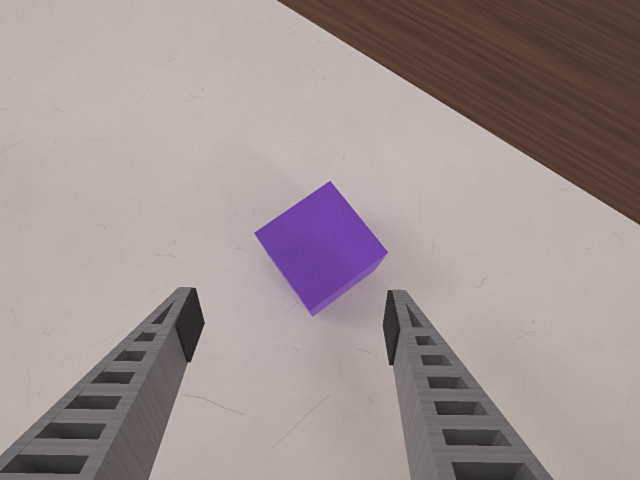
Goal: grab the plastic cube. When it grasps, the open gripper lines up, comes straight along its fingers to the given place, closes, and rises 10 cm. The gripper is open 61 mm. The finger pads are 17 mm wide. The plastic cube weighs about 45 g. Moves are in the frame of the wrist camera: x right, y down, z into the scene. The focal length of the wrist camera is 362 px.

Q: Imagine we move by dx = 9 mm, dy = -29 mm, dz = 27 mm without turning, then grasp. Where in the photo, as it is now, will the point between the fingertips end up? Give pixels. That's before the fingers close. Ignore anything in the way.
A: (320, 223)

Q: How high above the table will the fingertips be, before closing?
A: 30 mm

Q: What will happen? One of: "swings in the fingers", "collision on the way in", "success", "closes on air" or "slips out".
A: success

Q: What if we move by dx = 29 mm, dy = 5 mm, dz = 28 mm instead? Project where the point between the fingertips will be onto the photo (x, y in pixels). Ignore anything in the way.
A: (369, 307)

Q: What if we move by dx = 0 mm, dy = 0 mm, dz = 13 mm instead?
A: (295, 300)

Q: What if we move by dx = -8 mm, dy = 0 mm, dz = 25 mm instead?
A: (276, 295)

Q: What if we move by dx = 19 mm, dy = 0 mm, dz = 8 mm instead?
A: (349, 302)

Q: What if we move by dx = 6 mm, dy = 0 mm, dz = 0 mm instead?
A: (312, 306)

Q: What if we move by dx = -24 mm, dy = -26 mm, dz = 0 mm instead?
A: (219, 228)
